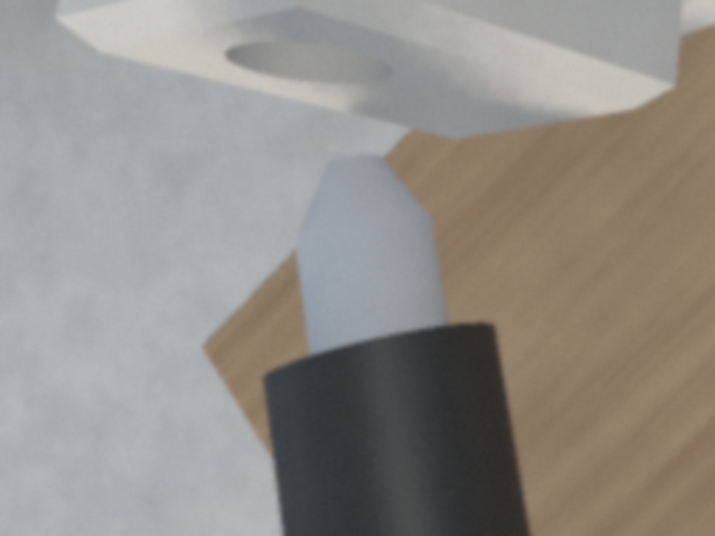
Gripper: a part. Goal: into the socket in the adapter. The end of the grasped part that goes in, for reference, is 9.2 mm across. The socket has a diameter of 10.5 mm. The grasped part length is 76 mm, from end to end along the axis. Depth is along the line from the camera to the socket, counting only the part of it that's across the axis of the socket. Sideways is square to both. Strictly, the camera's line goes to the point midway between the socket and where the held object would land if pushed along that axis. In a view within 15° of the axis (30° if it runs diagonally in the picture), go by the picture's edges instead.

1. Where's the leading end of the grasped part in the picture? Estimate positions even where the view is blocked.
(354, 161)
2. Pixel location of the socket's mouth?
(310, 63)
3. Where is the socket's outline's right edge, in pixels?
(393, 72)
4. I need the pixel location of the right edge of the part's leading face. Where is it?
(381, 157)
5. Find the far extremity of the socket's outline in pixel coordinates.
(309, 82)
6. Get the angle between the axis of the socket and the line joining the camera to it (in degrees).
75.2°
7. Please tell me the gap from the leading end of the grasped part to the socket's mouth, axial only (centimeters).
0.45 cm
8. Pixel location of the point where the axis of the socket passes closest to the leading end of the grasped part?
(299, 125)
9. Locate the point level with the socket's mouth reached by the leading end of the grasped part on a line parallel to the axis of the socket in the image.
(363, 105)
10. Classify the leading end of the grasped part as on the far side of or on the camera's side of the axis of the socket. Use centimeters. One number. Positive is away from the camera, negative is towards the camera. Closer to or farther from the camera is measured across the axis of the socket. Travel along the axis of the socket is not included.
1.07
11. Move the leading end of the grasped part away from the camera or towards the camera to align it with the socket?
towards
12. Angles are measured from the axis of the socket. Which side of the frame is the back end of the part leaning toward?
Right
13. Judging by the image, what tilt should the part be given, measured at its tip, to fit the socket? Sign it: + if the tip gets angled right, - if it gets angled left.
15.2°
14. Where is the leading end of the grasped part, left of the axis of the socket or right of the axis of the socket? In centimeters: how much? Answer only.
right, 0.38 cm
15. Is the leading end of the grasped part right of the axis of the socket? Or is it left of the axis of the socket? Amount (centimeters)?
right, 0.38 cm
